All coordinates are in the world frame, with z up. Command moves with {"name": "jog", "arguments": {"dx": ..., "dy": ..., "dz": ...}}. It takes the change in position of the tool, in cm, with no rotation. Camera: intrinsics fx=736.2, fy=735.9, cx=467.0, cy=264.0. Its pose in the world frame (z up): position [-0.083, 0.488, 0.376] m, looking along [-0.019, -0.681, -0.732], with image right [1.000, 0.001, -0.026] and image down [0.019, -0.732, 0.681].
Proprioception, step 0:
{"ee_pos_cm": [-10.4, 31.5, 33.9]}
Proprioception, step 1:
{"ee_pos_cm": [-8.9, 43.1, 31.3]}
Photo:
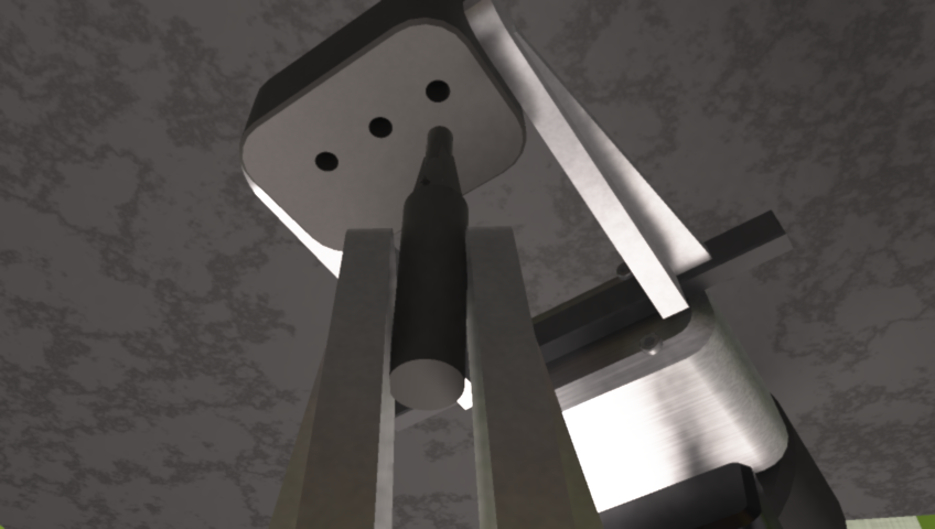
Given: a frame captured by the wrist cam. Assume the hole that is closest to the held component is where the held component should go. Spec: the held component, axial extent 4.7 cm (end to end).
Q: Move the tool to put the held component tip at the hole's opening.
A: {"name": "jog", "arguments": {"dx": -0.1, "dy": -0.1, "dz": -1.4}}

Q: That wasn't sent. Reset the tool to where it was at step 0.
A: {"name": "jog", "arguments": {"dx": -1.5, "dy": -11.6, "dz": 2.6}}
